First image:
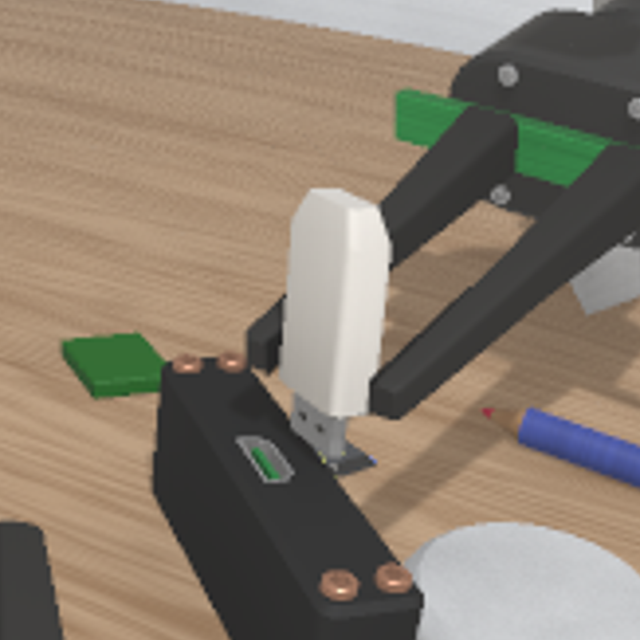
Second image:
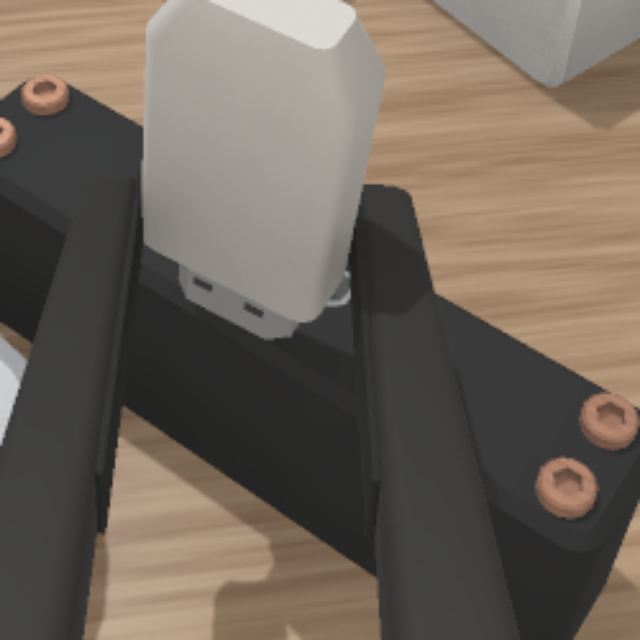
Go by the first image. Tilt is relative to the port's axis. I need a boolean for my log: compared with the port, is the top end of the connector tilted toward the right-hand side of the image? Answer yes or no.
no
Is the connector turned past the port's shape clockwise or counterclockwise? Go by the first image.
counterclockwise
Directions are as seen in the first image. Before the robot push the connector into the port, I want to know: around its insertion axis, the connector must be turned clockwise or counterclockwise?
Clockwise
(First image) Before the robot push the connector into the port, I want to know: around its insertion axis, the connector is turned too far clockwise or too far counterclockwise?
Too far counterclockwise
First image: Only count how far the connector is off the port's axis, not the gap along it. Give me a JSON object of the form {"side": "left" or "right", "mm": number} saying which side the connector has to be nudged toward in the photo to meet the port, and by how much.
{"side": "left", "mm": 9.0}
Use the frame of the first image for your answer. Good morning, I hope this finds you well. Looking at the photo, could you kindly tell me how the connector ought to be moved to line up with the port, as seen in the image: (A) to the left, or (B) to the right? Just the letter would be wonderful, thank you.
A
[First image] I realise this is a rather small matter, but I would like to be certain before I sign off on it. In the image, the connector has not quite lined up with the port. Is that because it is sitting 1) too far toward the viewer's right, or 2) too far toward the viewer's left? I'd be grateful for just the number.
1
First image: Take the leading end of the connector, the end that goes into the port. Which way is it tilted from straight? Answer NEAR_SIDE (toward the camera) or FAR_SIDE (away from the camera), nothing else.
NEAR_SIDE
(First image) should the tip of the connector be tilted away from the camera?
yes
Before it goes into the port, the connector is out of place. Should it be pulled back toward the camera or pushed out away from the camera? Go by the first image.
Pulled back
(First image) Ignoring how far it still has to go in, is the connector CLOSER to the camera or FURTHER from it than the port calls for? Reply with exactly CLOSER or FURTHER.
FURTHER
